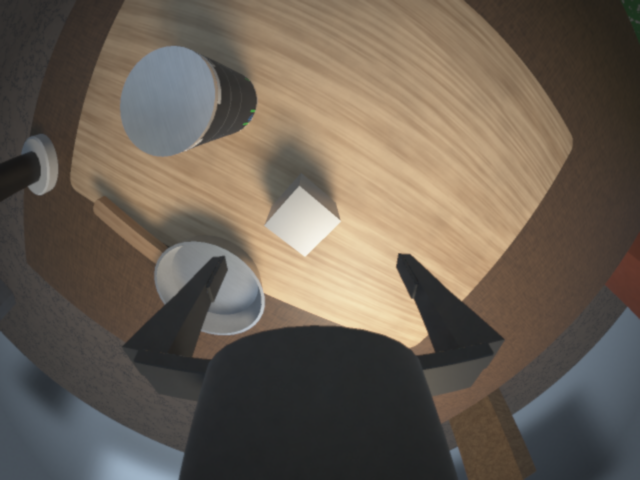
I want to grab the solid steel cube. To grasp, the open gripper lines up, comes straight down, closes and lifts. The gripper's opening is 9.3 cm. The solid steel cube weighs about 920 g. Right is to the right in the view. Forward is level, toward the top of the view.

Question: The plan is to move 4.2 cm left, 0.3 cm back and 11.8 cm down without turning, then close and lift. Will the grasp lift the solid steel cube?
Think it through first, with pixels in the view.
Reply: Open fingertips: (220, 199) and (315, 196)
Their height above the table: 2.8 cm
Way in: a finger hits the solid steel cube at (316, 199).
Answer: No.

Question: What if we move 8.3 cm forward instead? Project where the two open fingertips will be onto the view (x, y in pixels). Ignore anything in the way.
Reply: (205, 102) and (413, 100)

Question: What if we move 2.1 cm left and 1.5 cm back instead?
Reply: (199, 284) and (357, 283)

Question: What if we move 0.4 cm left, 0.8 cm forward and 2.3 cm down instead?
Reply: (228, 231) and (381, 229)

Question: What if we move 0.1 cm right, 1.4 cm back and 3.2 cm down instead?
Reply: (244, 254) and (382, 252)

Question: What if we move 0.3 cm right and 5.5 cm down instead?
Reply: (251, 221) and (379, 220)

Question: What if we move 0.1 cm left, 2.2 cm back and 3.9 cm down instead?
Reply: (244, 259) and (374, 257)

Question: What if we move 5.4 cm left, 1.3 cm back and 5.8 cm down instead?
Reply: (187, 236) and (301, 234)

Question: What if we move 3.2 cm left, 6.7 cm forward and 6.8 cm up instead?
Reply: (43, 187) and (383, 153)
